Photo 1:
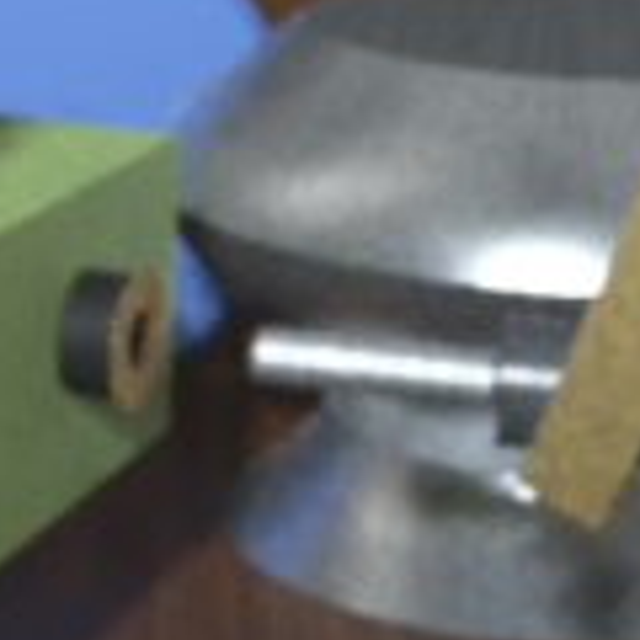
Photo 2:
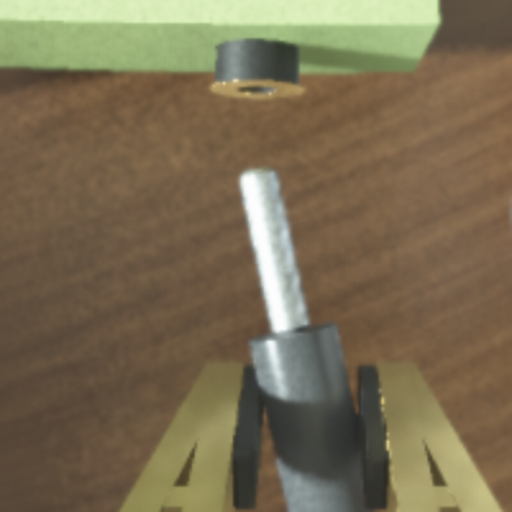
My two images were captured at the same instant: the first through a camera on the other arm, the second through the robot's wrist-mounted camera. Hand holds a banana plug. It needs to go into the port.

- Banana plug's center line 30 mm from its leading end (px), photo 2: x=316, y=438
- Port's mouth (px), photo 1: x=138, y=339
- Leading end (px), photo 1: x=253, y=353
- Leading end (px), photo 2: x=257, y=170
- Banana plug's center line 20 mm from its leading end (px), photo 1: x=528, y=383
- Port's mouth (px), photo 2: x=257, y=89
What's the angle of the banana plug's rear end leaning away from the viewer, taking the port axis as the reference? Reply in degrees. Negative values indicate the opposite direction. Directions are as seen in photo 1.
12
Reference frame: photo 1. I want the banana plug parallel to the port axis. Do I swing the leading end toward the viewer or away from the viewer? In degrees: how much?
Away, 12°
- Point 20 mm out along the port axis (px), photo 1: x=398, y=376
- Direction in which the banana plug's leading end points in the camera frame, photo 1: [-0.99, -0.09, 0.10]
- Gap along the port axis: 8.9 mm
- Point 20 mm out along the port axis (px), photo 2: x=255, y=272
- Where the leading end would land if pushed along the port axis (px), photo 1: x=139, y=337
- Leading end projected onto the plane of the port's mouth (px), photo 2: x=258, y=89
